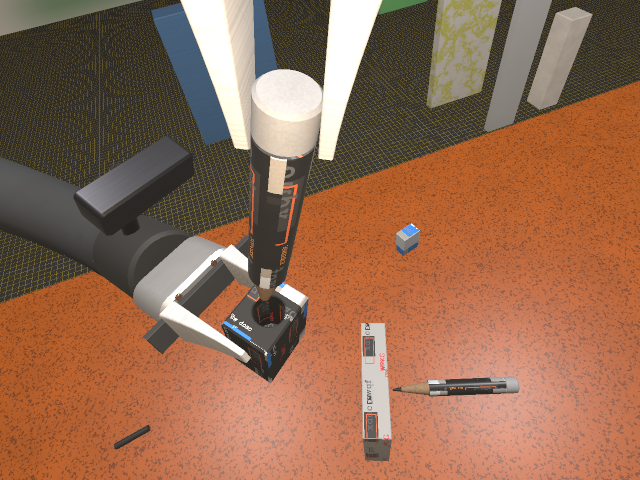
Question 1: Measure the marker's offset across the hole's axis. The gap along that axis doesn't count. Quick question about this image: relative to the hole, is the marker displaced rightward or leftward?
It's displaced leftward.

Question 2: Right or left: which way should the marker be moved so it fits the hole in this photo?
right

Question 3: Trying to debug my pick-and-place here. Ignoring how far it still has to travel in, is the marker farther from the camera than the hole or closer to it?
Closer

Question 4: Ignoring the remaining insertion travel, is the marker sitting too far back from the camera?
No.

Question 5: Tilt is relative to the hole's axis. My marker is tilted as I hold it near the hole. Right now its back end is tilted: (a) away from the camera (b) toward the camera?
b

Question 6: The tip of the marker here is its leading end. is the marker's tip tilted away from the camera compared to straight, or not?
yes

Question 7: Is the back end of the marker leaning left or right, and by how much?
Right, 5°

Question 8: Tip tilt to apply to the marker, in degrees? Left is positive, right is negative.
-5°
